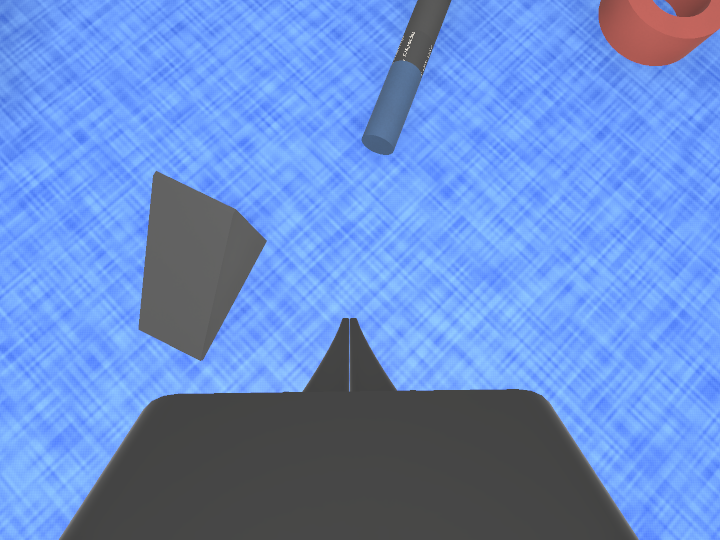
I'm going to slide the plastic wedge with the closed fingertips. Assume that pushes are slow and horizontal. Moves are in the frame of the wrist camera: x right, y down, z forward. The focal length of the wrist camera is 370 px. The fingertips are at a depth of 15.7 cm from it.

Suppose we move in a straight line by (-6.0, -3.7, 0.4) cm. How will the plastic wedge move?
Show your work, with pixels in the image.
The push goes from (349, 334) to (212, 248).
In the image, it goes mostly left.
The center of mass is at (201, 260). Projected to the push's height, it's at (205, 262).
The push's line passes above the center of mass.
Pushing left, above the center of mass, turns it counterclockwise.
Answer: It slides, and turns counterclockwise by about 15° (seen from above).
